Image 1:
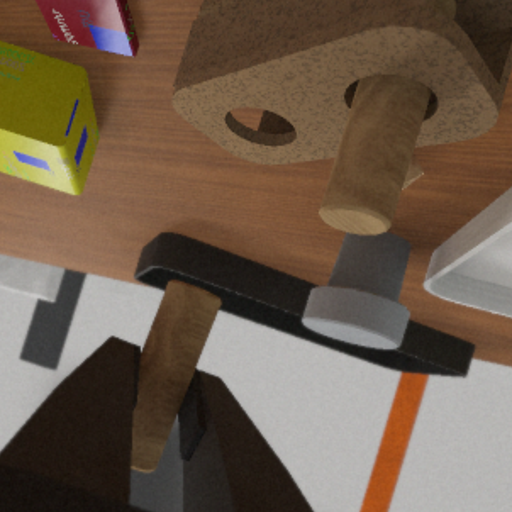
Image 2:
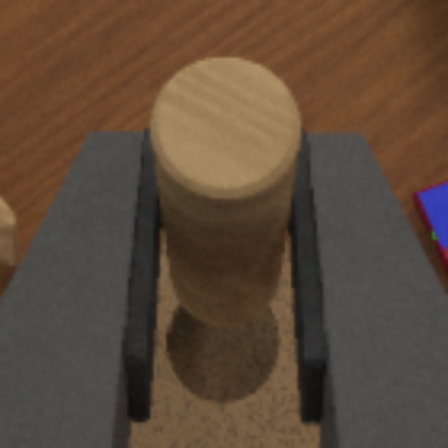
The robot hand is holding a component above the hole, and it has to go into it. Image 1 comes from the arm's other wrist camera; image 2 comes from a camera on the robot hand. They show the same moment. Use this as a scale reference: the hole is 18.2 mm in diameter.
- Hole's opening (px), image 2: [222, 340]
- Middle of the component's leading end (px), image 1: [196, 289]
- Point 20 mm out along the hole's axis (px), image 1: [236, 204]
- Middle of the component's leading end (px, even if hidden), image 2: [225, 270]
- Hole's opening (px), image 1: [260, 127]
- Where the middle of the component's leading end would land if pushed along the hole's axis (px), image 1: [247, 125]
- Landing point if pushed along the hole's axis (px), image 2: [241, 330]
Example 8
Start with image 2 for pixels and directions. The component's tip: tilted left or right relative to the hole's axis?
Left
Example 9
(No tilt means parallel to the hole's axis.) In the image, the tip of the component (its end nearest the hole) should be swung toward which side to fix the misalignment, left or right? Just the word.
right
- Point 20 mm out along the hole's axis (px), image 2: [213, 316]
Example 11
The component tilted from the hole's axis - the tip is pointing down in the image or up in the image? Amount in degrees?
Down, 4.2 degrees
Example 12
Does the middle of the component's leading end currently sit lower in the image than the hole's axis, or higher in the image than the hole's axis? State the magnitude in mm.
Higher, 1.4 mm
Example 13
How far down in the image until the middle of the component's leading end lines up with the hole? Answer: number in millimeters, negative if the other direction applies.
+1.4
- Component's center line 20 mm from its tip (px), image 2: [225, 216]
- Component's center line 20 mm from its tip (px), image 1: [166, 364]
